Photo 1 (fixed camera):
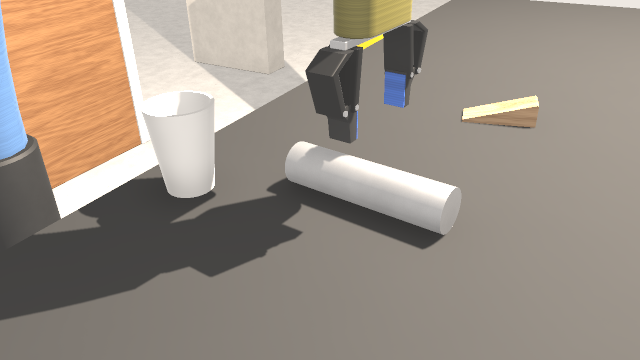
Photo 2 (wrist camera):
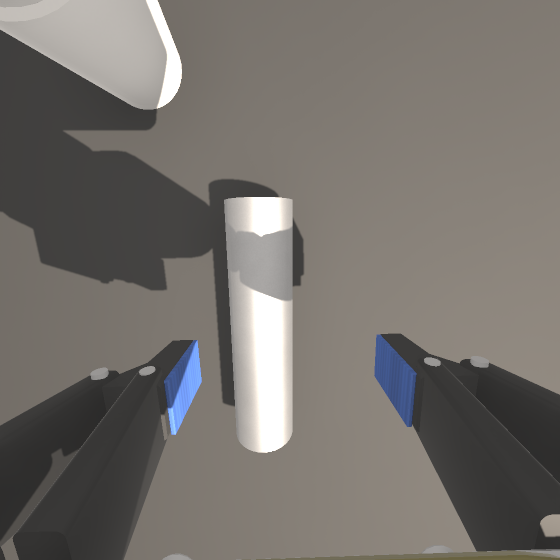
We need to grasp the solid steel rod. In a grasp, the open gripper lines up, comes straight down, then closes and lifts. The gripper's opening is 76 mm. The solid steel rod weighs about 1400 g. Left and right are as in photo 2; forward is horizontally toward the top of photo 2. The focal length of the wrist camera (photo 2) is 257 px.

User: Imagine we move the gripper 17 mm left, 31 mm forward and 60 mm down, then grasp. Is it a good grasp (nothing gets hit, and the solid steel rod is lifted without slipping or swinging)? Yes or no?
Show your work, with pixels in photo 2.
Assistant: Open fingertips: [197, 267] and [316, 263]
Their height above the table: 13 mm
Way in: clear.
The fingers overlap it by 26 mm from their tips.
Width at the pads: 38 mm
Once gripped, the pads press on it head-on.
Weight: about 1400 g
Center of mass: [261, 325], 38 mm horizontally from the middle of where it's gripped
That's more twist than the pads can resist.
Answer: No

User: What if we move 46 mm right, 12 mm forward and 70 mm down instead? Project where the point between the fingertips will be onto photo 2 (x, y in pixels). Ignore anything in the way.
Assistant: [349, 290]

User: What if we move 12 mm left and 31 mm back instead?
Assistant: [260, 420]

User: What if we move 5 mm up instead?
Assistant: [287, 364]

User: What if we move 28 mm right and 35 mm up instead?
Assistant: [384, 415]

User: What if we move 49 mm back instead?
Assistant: [286, 452]

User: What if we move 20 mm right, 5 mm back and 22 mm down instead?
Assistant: [323, 345]

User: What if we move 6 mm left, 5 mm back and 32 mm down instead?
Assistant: [275, 337]

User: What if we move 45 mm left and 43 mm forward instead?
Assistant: [175, 258]
